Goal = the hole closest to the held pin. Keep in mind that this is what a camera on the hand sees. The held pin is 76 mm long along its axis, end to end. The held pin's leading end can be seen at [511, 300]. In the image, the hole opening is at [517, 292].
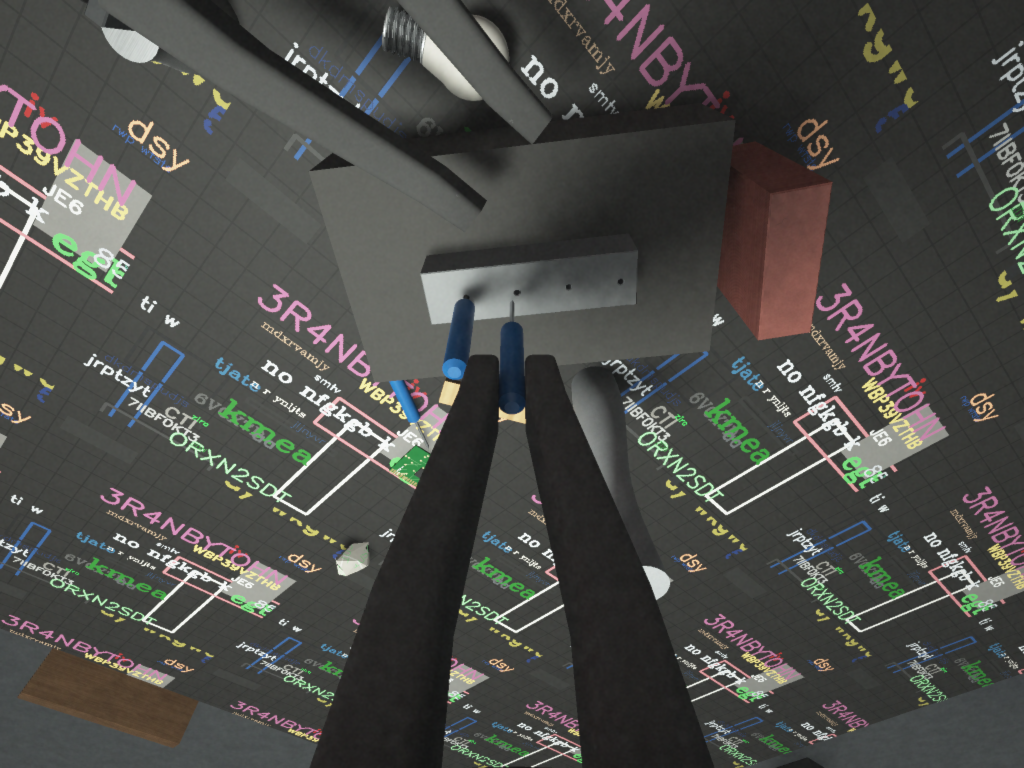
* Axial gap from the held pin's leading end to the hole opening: 2 mm

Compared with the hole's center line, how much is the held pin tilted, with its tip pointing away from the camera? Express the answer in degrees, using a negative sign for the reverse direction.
0

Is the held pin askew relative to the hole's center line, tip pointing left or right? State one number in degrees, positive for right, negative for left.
0
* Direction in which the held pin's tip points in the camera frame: [0.00, -0.57, 0.82]

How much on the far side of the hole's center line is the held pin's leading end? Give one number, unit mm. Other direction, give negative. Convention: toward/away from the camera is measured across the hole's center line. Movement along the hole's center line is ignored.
3

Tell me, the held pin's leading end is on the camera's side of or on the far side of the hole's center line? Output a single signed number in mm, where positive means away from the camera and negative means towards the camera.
3
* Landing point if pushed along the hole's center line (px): [511, 298]
